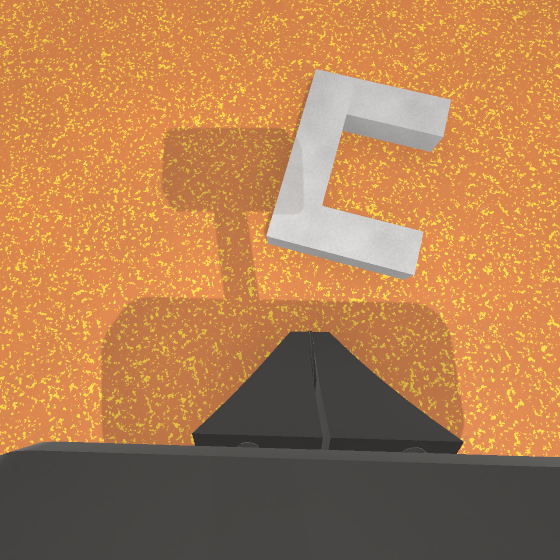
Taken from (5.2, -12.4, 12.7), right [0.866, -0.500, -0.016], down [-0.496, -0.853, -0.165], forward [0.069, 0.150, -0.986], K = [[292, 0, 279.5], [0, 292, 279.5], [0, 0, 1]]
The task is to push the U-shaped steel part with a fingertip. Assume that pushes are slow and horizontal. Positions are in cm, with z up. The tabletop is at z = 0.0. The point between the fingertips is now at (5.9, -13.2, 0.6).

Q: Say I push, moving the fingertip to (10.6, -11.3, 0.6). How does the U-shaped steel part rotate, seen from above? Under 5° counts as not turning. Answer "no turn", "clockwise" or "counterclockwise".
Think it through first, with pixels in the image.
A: The push goes from (309, 338) to (380, 241).
In the image, it goes mostly up.
The center of mass is at (346, 169).
The push's line passes right of the center of mass.
Pushing up, right of the center of mass, turns it counterclockwise.
Answer: counterclockwise
